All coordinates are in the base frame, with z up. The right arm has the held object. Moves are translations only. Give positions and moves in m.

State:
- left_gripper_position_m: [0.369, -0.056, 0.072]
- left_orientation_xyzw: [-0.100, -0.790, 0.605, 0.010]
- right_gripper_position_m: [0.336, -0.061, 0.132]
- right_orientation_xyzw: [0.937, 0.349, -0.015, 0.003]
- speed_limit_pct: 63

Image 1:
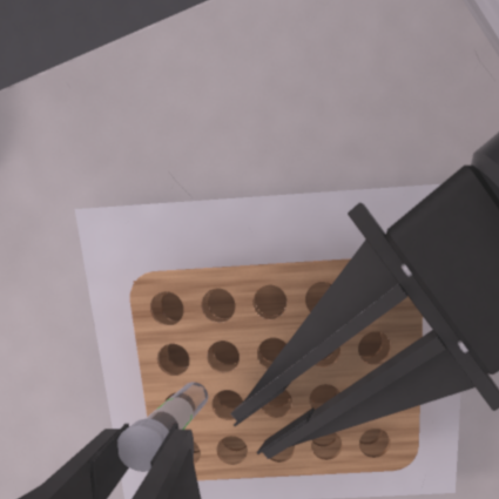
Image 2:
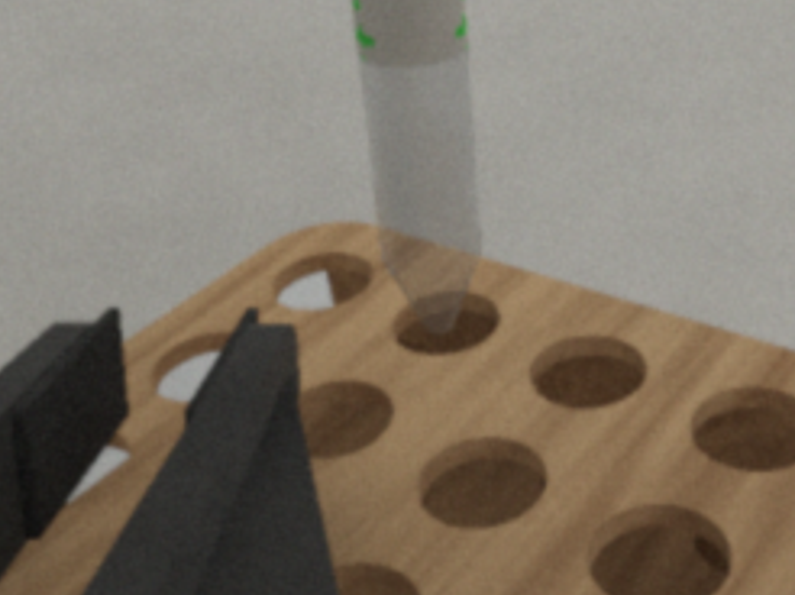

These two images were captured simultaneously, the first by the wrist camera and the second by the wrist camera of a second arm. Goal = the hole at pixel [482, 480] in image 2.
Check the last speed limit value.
63%
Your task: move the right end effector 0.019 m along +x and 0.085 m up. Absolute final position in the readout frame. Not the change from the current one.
[0.355, -0.061, 0.217]
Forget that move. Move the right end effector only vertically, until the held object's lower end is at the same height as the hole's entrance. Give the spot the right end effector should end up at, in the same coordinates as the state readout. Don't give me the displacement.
[0.336, -0.061, 0.120]
